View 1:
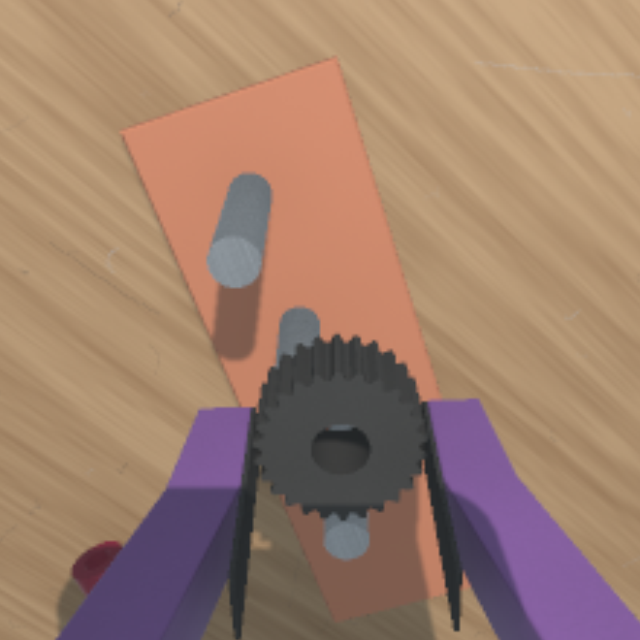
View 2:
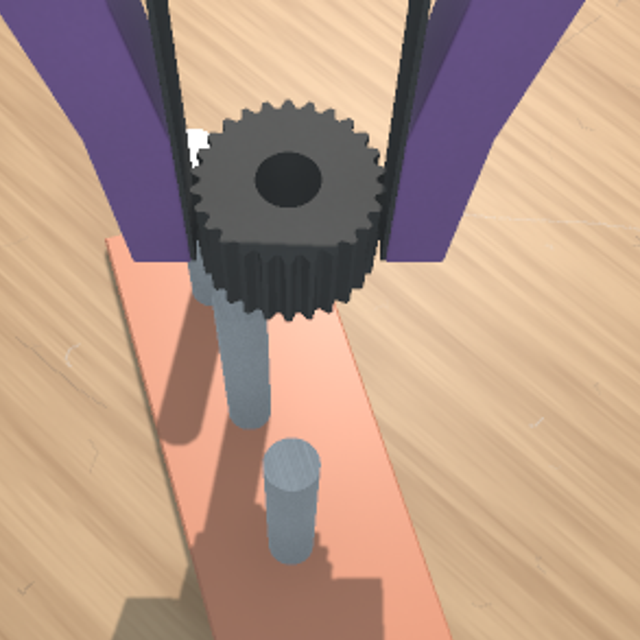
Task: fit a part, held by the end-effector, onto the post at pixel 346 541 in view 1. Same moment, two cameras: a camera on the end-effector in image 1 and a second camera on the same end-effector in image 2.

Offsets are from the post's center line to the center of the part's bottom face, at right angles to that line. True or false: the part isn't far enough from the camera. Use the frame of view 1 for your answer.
True
